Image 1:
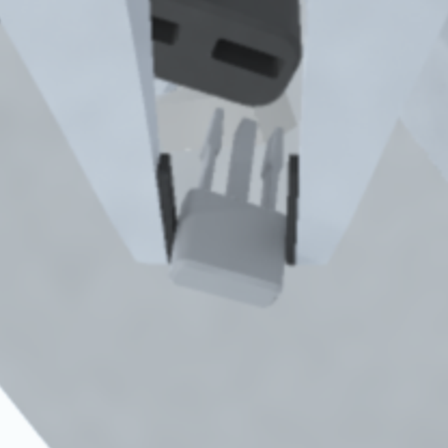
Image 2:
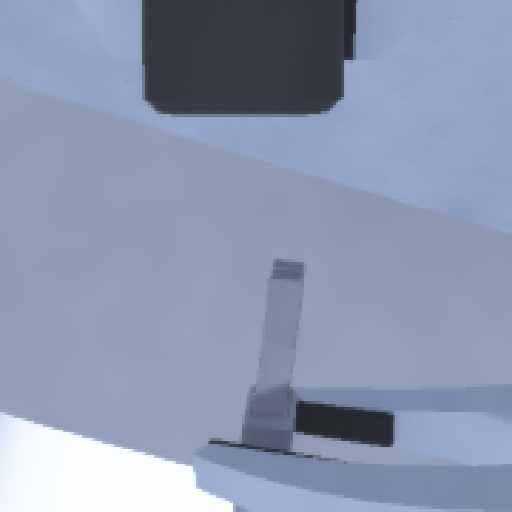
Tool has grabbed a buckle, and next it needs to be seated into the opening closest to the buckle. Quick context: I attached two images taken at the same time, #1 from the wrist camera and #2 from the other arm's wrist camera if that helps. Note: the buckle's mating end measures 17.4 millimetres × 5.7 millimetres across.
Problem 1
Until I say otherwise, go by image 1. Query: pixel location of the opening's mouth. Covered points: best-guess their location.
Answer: (248, 58)
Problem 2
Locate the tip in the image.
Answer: (246, 126)
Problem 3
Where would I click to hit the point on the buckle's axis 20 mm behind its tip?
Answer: (236, 194)
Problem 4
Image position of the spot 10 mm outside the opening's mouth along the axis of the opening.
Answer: (247, 81)
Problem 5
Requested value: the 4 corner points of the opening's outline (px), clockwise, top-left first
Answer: (218, 36), (287, 60), (276, 80), (208, 57)
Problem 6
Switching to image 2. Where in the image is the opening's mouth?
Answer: (273, 88)
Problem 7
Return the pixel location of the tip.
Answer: (288, 269)
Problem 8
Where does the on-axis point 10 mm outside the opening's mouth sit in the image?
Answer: (273, 147)
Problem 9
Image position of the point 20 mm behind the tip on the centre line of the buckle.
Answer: (274, 379)
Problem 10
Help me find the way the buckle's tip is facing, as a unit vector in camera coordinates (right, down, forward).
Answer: [0.14, -0.99, -0.09]
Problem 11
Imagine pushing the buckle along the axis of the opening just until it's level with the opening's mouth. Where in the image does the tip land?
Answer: (287, 88)
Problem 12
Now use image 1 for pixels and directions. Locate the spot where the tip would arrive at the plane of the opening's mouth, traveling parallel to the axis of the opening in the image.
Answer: (248, 50)
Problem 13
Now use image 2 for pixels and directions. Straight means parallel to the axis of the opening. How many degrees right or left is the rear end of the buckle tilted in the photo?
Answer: 7.8° left.
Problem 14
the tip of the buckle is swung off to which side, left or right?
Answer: right
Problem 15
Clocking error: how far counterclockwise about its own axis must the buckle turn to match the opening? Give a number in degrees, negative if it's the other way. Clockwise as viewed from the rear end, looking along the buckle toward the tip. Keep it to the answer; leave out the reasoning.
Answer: -1.2
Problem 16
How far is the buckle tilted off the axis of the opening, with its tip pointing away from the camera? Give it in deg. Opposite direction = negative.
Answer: 1.4
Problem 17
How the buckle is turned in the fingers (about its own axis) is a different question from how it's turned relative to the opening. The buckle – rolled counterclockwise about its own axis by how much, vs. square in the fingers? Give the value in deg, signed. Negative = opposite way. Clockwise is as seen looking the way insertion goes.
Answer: -21.4
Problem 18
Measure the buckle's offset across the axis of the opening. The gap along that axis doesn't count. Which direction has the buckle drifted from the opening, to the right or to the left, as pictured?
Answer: It has drifted to the right.
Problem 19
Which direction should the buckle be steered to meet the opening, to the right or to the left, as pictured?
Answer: It should be steered to the left.
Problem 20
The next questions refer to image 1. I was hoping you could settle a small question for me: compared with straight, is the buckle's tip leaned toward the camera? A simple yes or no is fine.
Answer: Yes
